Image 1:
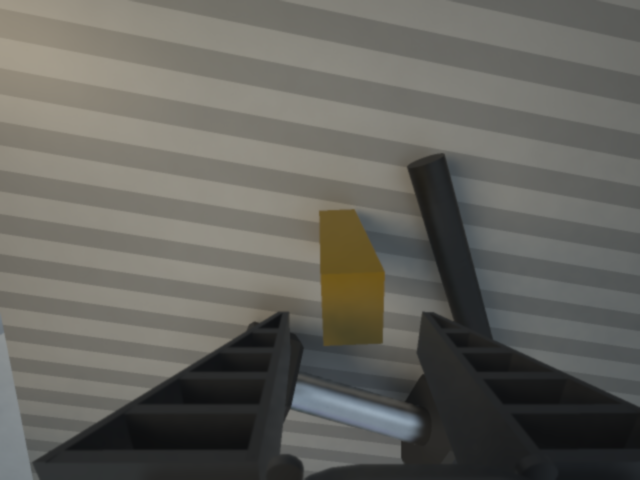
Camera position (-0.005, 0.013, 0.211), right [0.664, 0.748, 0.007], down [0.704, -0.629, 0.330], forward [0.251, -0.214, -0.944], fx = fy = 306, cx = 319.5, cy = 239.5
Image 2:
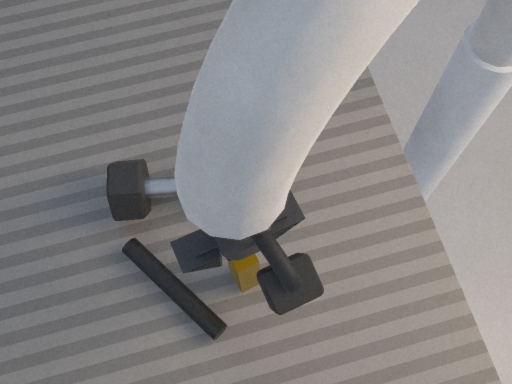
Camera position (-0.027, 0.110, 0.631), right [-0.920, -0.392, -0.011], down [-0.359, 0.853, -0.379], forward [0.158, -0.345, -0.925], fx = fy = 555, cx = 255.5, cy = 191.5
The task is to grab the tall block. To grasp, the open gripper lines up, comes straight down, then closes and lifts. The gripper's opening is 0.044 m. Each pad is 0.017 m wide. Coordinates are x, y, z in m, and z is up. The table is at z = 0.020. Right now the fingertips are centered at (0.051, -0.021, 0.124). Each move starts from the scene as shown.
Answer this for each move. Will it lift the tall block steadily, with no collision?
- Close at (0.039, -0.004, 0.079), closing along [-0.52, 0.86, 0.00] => No.
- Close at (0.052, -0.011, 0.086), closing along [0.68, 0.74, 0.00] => Yes.
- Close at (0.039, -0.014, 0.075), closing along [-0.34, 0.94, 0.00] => No.
